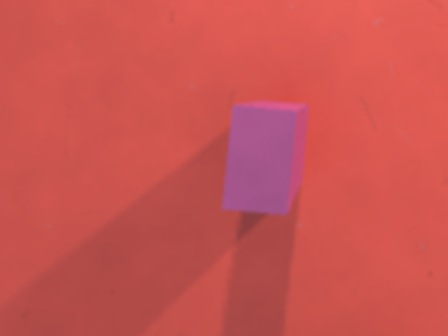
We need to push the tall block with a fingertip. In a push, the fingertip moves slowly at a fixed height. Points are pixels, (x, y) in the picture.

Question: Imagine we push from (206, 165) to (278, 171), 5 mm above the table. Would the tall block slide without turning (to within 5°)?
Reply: No.
